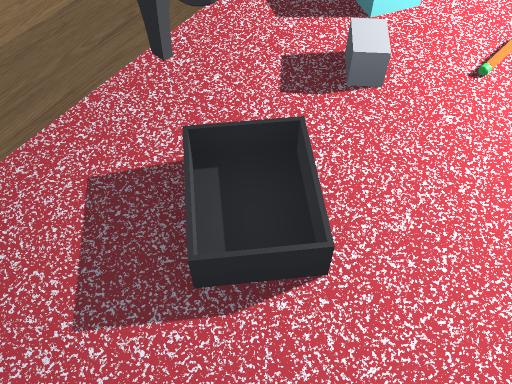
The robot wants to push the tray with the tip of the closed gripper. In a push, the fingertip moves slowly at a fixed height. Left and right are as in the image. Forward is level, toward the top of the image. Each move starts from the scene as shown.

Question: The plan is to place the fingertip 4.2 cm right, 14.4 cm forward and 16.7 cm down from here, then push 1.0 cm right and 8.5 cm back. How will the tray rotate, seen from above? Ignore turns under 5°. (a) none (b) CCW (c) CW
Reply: c

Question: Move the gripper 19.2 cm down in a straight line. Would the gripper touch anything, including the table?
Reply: Yes.

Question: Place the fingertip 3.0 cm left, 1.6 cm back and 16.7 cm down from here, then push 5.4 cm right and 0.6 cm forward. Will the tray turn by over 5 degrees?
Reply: Yes.

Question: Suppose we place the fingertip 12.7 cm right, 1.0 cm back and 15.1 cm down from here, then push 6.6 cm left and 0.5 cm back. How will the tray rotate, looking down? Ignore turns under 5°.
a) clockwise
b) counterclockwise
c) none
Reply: a

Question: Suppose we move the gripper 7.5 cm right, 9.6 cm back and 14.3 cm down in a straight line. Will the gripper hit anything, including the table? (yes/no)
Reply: no

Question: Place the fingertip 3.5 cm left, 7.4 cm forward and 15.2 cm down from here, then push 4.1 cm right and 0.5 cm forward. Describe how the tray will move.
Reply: It slides, and turns clockwise by about 15° (seen from above).
